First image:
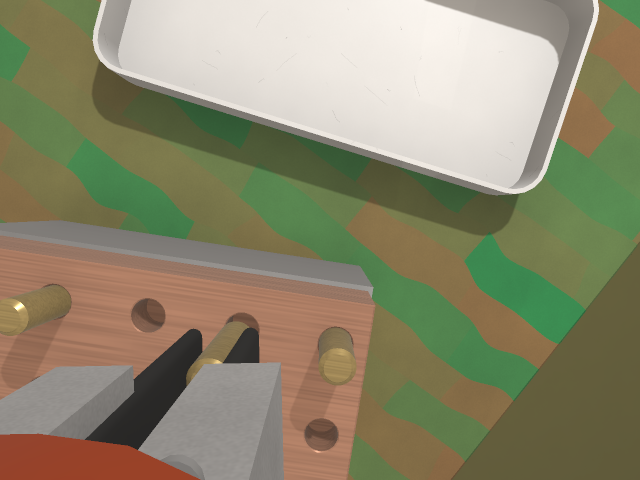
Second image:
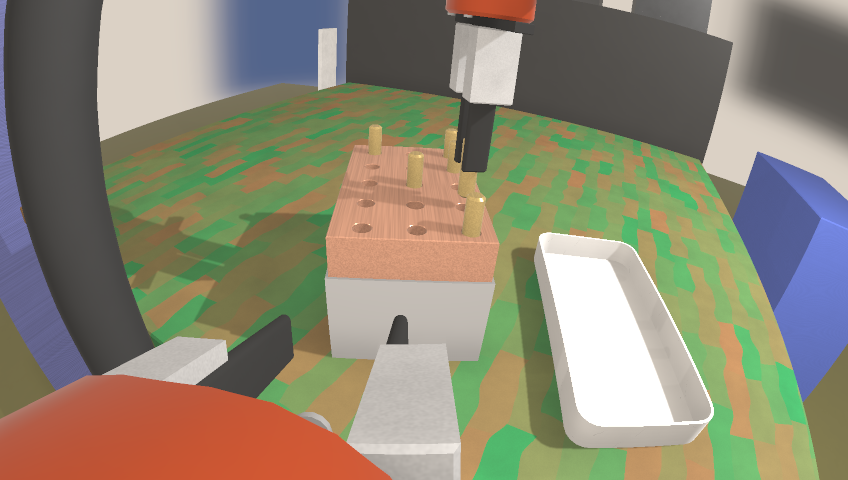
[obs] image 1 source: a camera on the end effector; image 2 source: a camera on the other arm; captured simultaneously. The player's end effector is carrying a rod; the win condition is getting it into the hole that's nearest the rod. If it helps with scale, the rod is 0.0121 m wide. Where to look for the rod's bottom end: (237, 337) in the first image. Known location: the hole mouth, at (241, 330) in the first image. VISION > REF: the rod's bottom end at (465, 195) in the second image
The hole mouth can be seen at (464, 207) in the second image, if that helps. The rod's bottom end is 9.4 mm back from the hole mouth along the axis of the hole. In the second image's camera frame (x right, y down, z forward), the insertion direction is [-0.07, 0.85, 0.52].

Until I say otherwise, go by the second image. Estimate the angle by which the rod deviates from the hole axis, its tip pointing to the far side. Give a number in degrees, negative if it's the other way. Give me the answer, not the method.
0
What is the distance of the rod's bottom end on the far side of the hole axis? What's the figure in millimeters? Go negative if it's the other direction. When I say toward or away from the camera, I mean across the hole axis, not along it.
0.0
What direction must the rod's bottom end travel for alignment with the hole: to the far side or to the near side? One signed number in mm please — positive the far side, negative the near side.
0.0
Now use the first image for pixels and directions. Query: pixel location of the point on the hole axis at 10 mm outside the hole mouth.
(236, 337)
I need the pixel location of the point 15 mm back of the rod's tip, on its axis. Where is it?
(228, 350)
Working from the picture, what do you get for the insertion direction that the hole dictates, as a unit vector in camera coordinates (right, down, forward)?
[0.01, -0.07, 1.00]
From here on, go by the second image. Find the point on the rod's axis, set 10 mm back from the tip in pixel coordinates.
(467, 182)
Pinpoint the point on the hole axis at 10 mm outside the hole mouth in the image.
(465, 194)
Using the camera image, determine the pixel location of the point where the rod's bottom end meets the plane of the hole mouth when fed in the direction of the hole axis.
(464, 207)
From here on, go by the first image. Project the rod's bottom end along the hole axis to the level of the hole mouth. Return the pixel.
(241, 330)
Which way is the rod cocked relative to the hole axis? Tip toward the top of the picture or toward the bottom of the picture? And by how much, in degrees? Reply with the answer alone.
1° up
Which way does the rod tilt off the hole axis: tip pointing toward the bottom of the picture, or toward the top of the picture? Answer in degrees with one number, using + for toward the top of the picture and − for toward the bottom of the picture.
1
